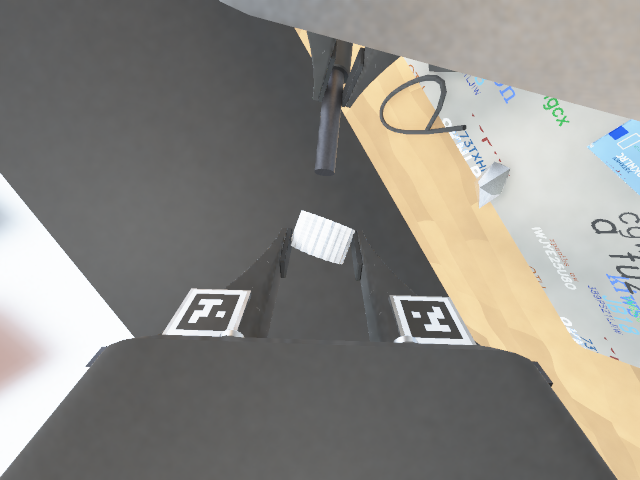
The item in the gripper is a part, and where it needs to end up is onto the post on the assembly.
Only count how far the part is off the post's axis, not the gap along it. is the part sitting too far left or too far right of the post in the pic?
too far right

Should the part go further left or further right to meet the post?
left

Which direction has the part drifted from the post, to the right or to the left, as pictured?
It has drifted to the right.

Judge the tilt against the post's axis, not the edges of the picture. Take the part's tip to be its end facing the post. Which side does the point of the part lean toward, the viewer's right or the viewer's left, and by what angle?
The viewer's right, 15°

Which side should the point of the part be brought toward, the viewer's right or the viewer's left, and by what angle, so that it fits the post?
The viewer's left, 15°

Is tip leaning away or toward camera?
toward

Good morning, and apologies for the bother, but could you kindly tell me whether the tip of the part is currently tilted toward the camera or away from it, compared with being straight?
Toward

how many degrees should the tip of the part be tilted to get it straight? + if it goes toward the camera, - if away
-8°
